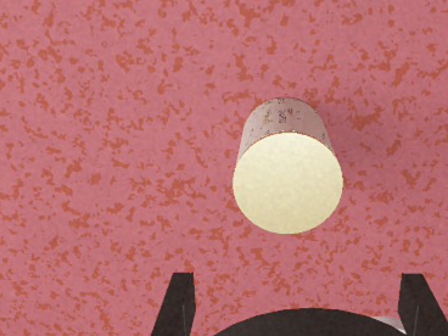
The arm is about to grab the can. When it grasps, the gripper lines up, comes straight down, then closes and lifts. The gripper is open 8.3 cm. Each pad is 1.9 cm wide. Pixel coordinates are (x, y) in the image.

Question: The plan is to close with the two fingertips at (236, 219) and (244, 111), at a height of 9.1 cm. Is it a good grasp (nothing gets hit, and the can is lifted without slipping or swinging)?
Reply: No.
